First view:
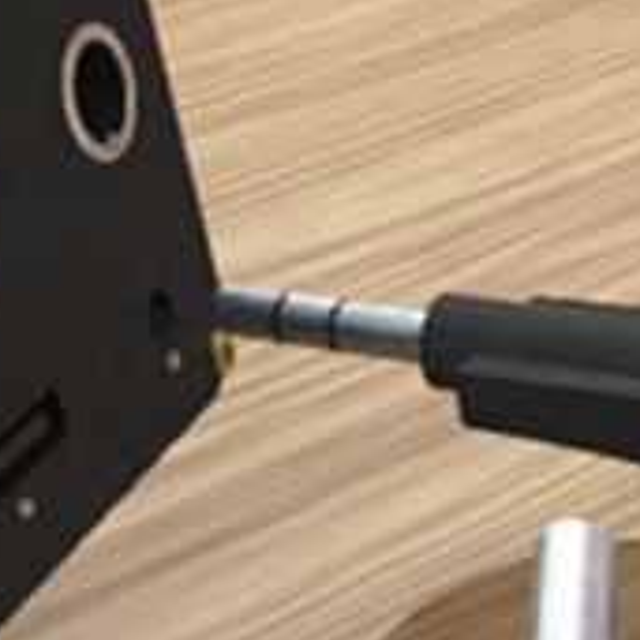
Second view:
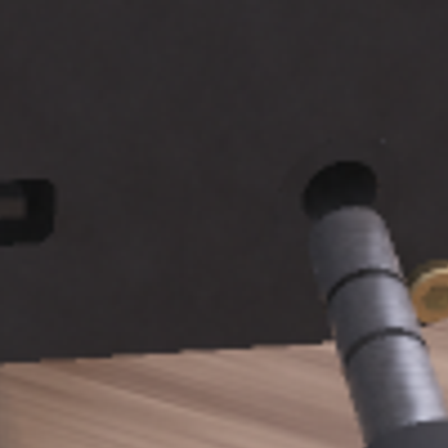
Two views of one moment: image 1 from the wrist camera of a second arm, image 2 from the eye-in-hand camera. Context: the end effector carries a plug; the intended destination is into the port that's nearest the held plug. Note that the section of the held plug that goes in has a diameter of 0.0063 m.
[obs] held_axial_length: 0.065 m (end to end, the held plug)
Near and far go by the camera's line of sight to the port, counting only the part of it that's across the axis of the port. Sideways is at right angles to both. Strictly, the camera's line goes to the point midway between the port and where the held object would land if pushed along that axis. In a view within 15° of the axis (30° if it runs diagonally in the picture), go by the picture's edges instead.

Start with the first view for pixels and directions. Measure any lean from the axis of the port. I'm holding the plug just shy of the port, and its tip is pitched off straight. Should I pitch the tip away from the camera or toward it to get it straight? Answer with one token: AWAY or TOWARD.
TOWARD

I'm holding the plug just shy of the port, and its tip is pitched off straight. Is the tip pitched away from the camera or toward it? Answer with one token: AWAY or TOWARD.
AWAY

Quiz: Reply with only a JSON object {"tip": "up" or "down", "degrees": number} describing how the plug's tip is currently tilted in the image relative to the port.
{"tip": "up", "degrees": 6}

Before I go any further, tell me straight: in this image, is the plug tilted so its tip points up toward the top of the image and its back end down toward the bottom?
Yes

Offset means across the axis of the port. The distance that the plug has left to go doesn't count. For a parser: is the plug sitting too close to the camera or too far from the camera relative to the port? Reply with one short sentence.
It is too close to the camera.

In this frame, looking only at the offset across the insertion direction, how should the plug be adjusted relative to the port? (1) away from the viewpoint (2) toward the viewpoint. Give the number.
1

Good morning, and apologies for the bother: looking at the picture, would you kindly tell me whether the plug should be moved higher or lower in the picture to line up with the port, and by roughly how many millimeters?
Lower, by 1 mm
